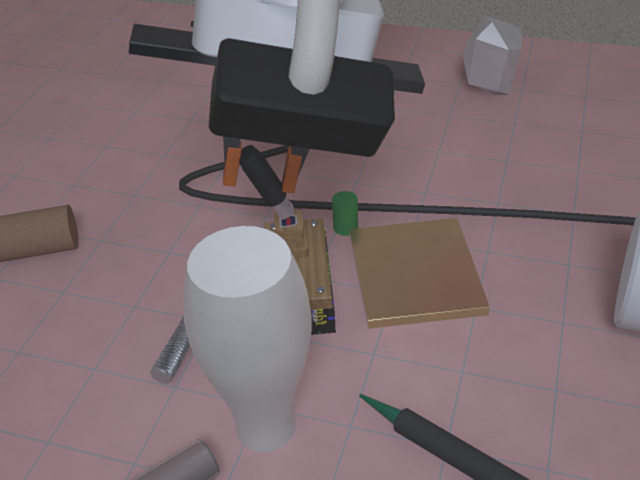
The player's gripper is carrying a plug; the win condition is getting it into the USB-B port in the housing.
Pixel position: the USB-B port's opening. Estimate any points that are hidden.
(288, 220)

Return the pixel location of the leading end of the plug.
(287, 212)

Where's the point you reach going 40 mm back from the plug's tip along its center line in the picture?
(249, 158)

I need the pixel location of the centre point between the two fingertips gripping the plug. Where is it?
(258, 185)

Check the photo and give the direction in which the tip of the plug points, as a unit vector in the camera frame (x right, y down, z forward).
[0.43, 0.63, 0.65]

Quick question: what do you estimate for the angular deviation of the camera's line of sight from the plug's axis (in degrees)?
53°

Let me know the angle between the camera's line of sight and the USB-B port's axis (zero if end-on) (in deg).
50°

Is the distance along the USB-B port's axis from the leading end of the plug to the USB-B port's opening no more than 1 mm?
No

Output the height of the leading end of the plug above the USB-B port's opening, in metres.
0.012 m

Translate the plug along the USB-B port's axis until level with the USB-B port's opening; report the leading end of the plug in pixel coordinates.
(289, 230)

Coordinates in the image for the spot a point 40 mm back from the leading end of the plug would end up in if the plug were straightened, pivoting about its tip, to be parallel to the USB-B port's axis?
(281, 149)

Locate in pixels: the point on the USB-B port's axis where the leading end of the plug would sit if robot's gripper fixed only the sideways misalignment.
(286, 203)

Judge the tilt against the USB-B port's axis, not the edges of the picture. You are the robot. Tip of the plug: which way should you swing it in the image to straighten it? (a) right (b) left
b

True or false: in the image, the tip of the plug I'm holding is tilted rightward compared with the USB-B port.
True

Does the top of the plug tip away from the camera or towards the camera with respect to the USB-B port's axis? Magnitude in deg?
Towards, 1°

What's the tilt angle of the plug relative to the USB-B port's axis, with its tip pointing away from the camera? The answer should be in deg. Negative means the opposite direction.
1

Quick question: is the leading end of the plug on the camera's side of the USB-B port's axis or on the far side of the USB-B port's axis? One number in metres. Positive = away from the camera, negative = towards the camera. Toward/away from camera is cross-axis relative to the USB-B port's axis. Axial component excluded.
-0.008

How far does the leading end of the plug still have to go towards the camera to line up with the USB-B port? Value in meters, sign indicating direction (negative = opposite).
-0.008
